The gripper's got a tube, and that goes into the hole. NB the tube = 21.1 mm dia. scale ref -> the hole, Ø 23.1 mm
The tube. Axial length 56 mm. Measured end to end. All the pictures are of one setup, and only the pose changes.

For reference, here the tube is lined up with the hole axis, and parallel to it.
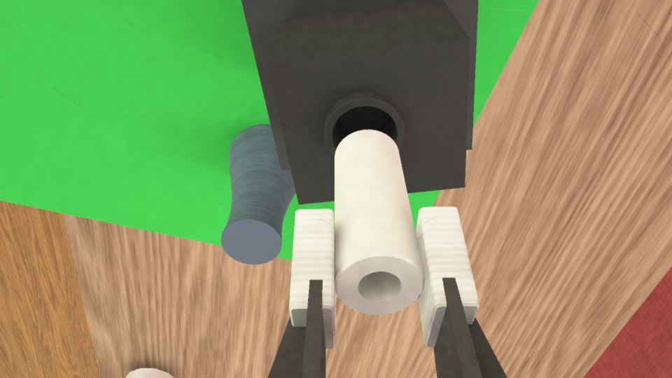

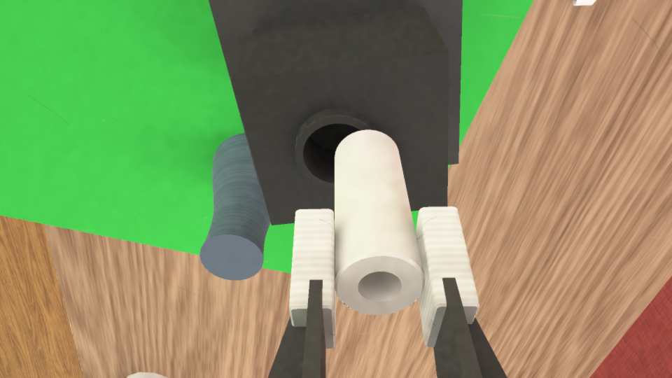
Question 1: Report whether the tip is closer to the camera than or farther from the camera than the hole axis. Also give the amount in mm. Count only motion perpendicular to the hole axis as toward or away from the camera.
Farther, 1.3 mm

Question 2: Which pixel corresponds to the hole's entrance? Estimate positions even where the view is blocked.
[338, 154]

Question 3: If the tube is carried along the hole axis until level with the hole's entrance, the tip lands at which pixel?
[366, 156]

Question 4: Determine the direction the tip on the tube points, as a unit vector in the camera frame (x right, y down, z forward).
[0.00, -0.58, 0.81]

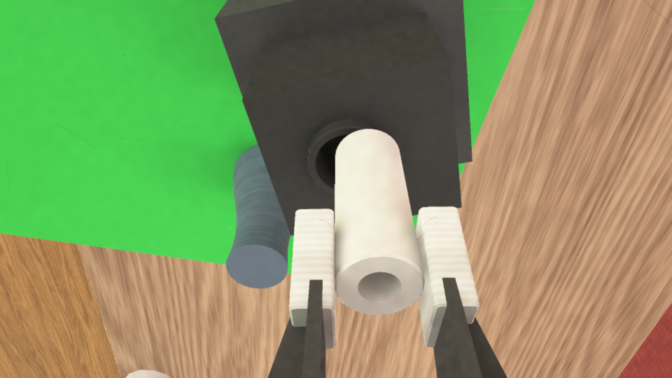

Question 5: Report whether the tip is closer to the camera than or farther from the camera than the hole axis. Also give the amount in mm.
Closer, 4.2 mm

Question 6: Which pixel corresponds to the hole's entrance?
[349, 164]

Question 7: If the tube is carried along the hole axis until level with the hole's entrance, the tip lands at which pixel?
[367, 152]

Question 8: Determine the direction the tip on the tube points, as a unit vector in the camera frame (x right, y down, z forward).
[0.00, -0.59, 0.81]

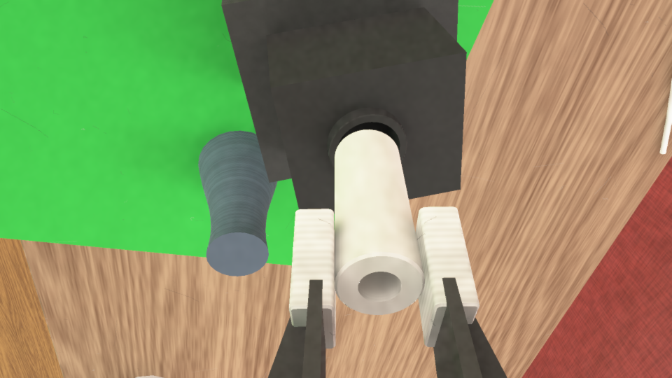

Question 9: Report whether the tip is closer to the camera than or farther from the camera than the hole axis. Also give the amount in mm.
Closer, 6.9 mm

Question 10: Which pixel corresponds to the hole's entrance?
[368, 150]

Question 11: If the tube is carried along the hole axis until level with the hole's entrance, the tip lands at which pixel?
[359, 136]

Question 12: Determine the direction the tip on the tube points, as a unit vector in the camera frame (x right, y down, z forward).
[0.00, -0.59, 0.81]

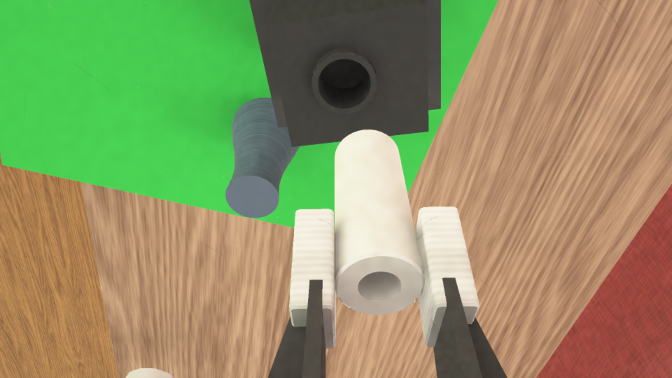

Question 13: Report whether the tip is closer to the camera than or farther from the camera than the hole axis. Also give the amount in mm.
Closer, 1.1 mm

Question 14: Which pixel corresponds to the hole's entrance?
[344, 84]

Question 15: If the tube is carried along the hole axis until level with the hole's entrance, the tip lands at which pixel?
[359, 81]

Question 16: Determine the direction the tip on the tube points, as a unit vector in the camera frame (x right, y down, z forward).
[0.00, -0.59, 0.81]

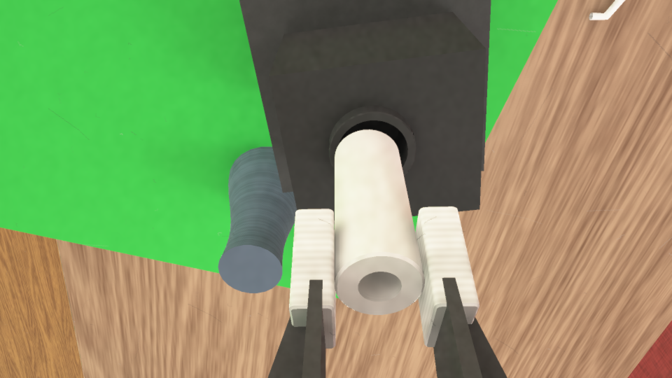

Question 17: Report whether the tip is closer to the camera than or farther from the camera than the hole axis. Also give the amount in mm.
Farther, 1.2 mm

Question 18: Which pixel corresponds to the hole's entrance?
[372, 152]

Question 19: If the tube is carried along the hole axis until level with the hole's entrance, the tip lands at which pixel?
[366, 156]

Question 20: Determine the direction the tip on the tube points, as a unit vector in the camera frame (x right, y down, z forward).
[0.00, -0.59, 0.81]

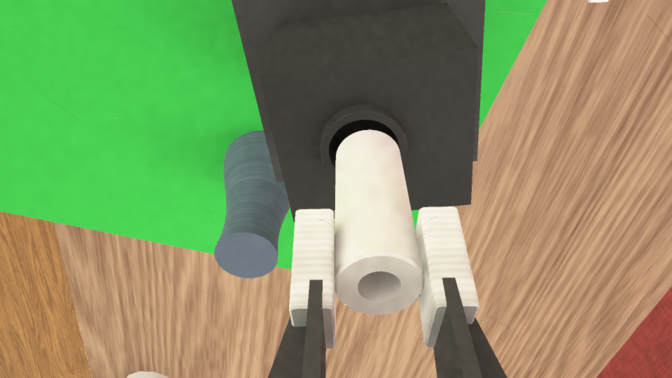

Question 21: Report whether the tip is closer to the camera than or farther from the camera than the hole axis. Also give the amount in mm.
Farther, 2.1 mm

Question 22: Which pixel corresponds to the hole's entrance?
[363, 151]

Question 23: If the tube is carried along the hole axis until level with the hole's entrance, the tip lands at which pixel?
[367, 156]

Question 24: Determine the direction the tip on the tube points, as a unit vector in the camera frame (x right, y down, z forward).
[0.01, -0.58, 0.81]
